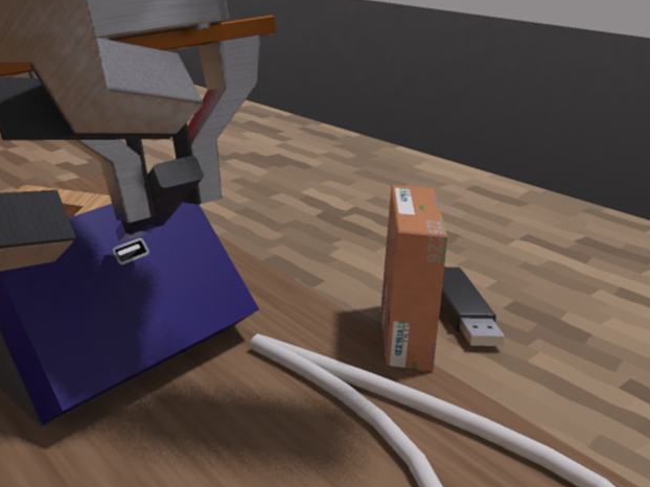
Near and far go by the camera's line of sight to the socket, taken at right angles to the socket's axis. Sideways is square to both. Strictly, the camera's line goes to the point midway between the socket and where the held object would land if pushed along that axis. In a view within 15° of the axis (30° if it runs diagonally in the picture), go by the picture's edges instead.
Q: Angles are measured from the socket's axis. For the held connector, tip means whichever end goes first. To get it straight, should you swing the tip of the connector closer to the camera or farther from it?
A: closer
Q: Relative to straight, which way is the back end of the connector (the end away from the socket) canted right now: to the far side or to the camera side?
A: Camera side
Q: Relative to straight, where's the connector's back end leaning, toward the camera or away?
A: It's leaning toward the camera.
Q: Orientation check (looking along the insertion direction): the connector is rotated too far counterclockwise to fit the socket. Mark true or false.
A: False
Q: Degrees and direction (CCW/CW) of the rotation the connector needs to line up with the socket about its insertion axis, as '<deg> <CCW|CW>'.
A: 8.3 CCW
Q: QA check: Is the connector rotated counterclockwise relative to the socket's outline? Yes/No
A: No
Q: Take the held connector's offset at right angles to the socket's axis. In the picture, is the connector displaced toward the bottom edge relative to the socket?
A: No
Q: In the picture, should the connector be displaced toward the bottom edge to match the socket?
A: Yes
